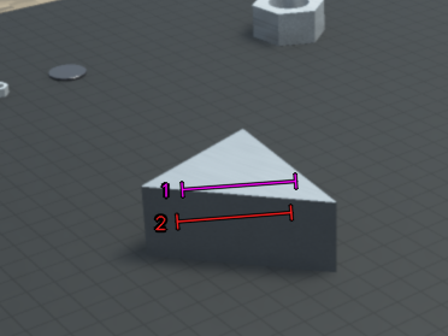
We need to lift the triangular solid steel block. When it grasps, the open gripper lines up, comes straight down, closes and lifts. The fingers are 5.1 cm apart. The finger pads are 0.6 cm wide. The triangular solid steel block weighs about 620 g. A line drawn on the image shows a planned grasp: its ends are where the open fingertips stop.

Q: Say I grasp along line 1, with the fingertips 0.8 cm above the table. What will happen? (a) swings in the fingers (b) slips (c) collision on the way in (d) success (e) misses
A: b
